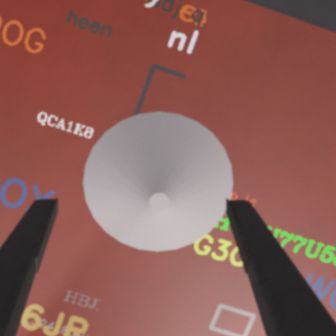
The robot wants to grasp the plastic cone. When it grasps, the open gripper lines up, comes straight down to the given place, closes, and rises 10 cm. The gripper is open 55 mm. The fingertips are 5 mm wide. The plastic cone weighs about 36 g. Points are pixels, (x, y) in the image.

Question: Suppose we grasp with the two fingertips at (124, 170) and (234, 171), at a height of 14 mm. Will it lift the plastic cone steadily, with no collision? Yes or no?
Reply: No
